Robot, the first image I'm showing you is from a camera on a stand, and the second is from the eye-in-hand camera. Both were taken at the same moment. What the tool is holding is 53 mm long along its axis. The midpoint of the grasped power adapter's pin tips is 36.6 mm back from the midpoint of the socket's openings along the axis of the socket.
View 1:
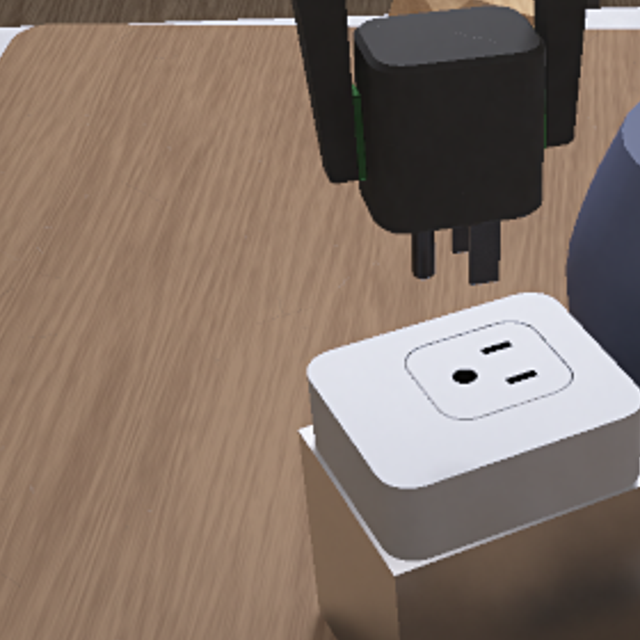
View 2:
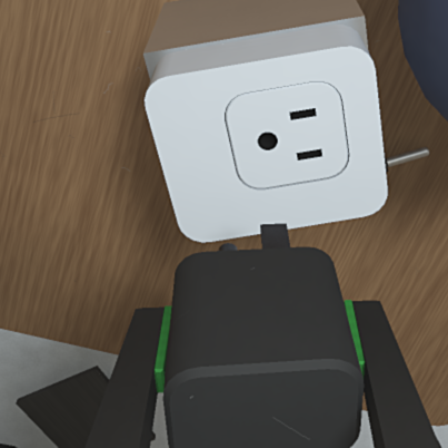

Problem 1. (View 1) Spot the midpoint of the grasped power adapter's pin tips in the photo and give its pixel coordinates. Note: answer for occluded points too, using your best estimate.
(451, 270)

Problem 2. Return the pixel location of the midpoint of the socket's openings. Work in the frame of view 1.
(488, 368)

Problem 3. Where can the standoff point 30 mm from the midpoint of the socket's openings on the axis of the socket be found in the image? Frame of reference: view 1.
(484, 257)

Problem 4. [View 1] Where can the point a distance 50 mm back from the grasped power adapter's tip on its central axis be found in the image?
(449, 50)

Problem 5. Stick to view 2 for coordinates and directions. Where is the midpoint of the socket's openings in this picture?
(288, 137)

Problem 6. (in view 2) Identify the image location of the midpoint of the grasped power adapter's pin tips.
(252, 249)

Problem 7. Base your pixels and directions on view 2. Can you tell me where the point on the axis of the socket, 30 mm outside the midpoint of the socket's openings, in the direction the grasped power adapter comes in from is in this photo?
(294, 190)

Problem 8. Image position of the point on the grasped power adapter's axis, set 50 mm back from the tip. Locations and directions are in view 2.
(264, 406)

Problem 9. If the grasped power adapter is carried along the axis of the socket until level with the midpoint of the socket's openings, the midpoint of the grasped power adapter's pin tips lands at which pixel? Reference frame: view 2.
(251, 176)

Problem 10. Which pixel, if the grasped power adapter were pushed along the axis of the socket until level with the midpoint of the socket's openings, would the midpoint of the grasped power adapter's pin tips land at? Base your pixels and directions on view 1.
(458, 410)

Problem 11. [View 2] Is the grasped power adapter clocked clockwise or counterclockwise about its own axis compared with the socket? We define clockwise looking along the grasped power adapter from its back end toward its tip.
clockwise

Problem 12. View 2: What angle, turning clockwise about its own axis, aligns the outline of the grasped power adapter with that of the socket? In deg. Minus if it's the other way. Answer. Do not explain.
-9

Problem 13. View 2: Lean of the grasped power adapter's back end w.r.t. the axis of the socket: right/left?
right

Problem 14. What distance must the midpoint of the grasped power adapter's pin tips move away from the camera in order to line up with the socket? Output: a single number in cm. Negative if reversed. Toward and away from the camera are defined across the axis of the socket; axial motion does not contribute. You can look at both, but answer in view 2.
-1.2

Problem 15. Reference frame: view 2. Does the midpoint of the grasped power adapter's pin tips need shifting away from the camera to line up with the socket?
no

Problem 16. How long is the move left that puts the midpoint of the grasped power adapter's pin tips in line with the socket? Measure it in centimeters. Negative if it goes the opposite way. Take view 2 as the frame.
-1.1
